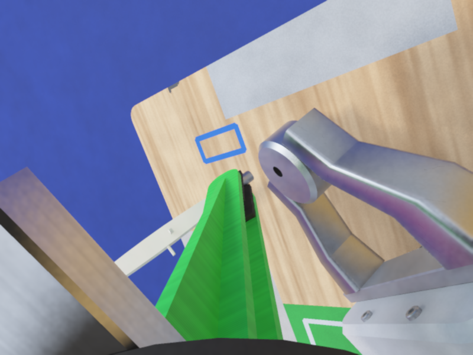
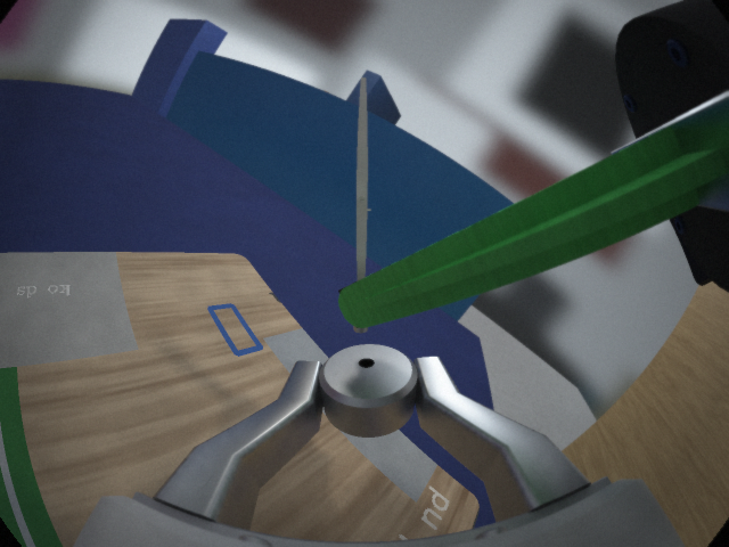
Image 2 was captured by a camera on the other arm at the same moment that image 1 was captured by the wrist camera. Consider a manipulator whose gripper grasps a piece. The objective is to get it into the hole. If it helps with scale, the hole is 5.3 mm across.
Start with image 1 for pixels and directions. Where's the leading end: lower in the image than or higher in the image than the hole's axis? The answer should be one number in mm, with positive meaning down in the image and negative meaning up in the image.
-6.2
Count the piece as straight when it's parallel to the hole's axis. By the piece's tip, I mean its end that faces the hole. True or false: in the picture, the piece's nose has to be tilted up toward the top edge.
True
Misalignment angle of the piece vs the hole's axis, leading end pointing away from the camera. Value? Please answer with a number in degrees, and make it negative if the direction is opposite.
2
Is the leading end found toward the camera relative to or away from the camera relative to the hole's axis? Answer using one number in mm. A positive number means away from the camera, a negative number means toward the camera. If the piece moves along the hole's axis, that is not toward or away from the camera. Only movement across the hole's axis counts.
3.1
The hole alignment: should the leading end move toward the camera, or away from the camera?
toward
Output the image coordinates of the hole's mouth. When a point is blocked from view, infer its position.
[277, 171]
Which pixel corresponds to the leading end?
[250, 175]
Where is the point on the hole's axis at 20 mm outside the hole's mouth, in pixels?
[241, 203]
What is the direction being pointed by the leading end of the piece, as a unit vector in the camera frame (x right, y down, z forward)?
[0.77, -0.55, 0.33]
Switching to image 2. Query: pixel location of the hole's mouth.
[366, 362]
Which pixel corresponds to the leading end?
[360, 330]
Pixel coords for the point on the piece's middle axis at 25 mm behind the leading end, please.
[361, 255]
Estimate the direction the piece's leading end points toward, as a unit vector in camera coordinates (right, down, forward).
[-0.01, 0.97, 0.25]
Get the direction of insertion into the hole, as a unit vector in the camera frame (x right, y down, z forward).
[0.03, 0.95, 0.31]
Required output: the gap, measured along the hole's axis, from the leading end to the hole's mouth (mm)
8.7
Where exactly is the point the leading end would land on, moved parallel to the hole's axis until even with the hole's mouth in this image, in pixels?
[361, 351]
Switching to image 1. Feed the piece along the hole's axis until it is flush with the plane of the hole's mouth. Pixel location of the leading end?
[265, 162]
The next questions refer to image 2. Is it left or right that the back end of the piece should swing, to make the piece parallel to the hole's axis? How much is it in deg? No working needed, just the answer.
3 deg left
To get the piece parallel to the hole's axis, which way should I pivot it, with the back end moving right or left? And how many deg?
3 deg left
